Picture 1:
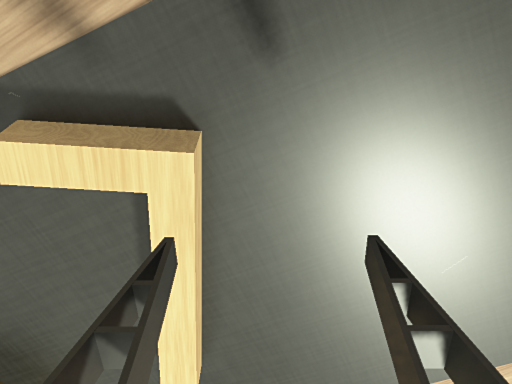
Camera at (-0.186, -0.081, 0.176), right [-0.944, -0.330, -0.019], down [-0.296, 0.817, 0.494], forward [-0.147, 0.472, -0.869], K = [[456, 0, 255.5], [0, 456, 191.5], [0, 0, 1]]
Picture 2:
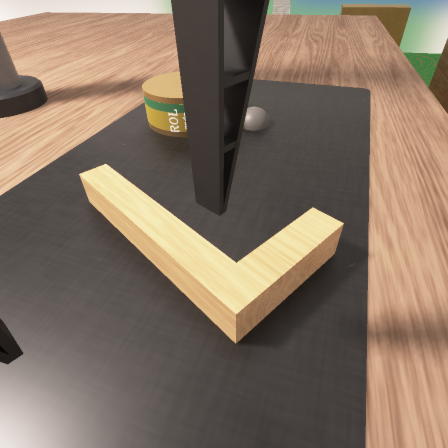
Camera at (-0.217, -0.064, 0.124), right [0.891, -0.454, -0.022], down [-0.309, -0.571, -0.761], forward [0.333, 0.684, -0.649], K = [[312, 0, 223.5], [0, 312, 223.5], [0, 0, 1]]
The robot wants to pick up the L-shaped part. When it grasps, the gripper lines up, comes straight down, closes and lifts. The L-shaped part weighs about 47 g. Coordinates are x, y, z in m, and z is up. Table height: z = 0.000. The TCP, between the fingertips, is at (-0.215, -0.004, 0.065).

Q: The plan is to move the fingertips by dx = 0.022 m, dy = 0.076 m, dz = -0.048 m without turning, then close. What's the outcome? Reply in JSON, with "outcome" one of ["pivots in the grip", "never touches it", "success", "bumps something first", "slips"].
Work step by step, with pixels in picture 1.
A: Open fingertips: (107, 298) and (229, 297)
Their height above the table: 0.017 m
Way in: clear.
The fingers overlap it by 0.005 m from their tips.
Width at the pads: 0.019 m
Once gripped, the pads press on it about 5° from head-on.
Weight: about 47 g
Center of mass: (153, 247), 0.026 m horizontally from the middle of where it's gripped
The pads can hold that.
Answer: {"outcome": "success"}
